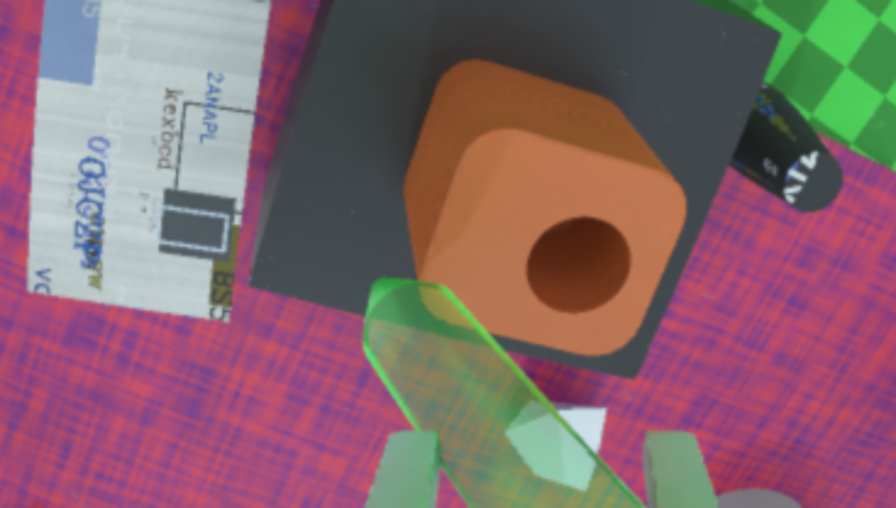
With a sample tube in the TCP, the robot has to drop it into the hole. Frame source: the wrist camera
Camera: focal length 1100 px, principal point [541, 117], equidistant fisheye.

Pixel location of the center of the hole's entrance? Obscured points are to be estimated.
[579, 266]

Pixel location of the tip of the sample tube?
[382, 289]

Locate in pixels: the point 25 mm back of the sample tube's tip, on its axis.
[440, 365]

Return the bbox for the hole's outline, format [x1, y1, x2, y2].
[526, 216, 631, 313]

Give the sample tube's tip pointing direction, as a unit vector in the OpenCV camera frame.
[-0.44, -0.29, 0.85]

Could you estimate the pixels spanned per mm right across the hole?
6.2

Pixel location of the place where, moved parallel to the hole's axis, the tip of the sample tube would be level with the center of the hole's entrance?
[382, 285]

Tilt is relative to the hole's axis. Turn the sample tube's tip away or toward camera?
away
